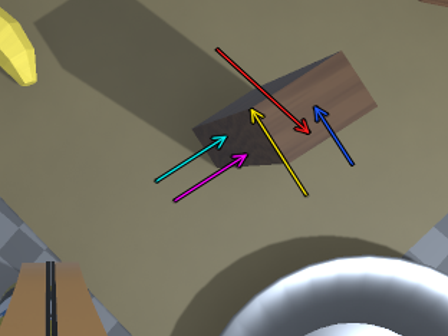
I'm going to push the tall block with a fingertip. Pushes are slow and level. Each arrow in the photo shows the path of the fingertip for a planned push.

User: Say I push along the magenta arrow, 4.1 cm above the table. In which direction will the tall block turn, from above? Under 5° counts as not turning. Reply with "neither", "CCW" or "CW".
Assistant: CCW
